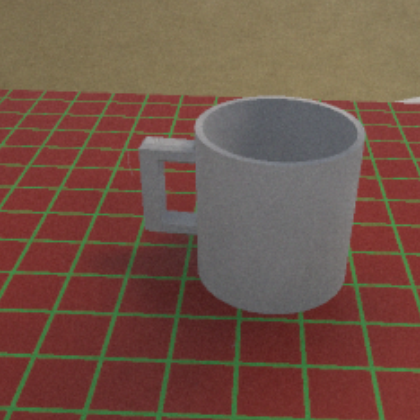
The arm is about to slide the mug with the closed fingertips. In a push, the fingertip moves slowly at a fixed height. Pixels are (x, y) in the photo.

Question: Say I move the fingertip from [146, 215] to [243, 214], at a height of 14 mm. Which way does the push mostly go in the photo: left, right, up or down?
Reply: right

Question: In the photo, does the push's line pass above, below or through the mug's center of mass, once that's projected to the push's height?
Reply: Above it

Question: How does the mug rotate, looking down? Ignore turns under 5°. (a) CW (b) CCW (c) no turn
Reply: a
